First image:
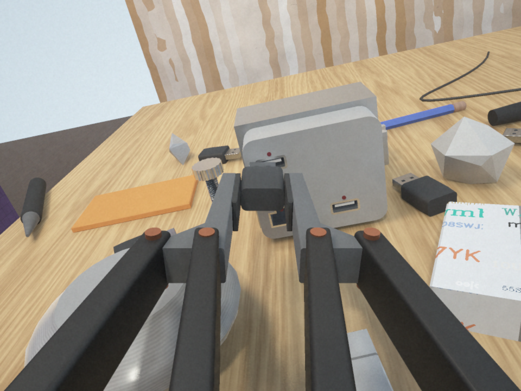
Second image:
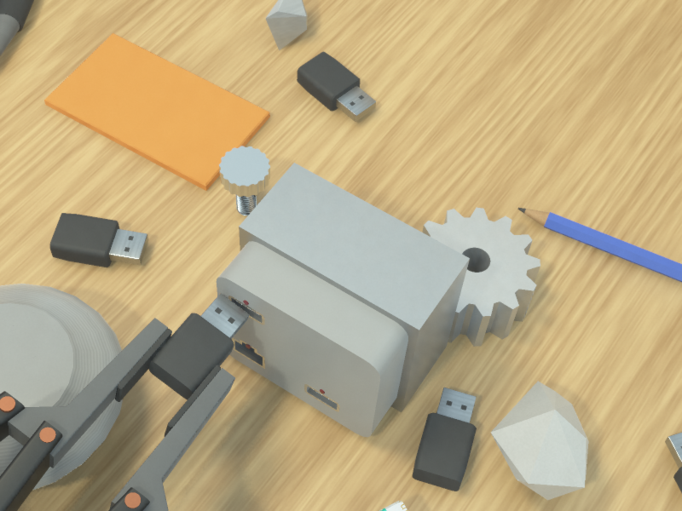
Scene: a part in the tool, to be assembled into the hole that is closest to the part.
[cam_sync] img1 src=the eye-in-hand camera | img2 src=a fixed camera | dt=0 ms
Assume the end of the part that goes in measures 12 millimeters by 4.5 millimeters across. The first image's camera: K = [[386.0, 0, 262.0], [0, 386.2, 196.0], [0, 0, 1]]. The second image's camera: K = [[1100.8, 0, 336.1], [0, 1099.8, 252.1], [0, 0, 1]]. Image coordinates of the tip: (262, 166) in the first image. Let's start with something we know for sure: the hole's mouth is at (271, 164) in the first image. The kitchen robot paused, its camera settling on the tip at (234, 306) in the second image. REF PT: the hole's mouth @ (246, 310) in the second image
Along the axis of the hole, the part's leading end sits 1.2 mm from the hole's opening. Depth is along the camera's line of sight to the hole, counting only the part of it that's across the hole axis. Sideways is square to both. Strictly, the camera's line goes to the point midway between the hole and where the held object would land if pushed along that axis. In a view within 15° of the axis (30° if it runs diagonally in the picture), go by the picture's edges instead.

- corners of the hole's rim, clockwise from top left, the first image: (257, 162), (283, 156), (285, 166), (259, 171)
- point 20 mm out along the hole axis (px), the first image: (272, 183)
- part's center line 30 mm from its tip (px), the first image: (262, 195)
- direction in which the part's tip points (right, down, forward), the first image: [0.00, -0.44, 0.90]
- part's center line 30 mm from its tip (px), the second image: (177, 372)
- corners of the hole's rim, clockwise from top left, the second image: (231, 297), (261, 315), (262, 323), (231, 304)
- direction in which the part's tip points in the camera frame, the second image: [0.54, -0.67, 0.51]
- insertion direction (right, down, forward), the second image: [0.54, -0.69, 0.48]
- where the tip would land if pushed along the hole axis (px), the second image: (236, 303)
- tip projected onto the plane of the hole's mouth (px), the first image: (262, 165)
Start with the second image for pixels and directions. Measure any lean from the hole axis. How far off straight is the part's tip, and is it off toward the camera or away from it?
1.8°, away from the camera
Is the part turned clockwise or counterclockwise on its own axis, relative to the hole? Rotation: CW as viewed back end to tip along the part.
clockwise
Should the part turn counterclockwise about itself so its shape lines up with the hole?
yes
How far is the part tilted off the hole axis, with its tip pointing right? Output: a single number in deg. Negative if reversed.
0.7
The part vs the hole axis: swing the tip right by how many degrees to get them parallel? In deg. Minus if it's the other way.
-0.7
